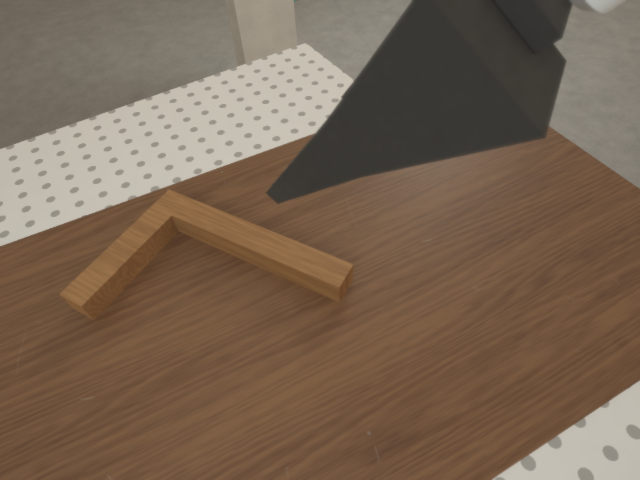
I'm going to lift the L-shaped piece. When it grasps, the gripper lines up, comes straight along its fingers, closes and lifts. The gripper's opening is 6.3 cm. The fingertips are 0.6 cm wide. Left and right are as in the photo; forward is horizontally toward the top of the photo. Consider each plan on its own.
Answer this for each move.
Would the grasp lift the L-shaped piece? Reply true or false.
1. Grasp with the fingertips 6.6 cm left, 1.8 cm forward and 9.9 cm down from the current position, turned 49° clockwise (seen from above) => false
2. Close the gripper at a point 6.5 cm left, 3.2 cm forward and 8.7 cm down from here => true
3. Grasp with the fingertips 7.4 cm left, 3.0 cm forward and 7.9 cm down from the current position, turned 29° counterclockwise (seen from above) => false
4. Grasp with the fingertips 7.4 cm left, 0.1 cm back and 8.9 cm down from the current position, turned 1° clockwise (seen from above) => false
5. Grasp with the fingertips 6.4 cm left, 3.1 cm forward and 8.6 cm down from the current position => true
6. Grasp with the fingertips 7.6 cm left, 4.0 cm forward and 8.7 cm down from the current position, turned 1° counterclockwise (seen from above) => true
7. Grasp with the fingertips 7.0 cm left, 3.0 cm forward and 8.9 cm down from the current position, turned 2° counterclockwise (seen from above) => true
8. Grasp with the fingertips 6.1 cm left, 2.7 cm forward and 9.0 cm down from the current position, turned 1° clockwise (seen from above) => true
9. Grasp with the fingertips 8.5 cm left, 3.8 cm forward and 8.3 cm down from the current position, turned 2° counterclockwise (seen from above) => true
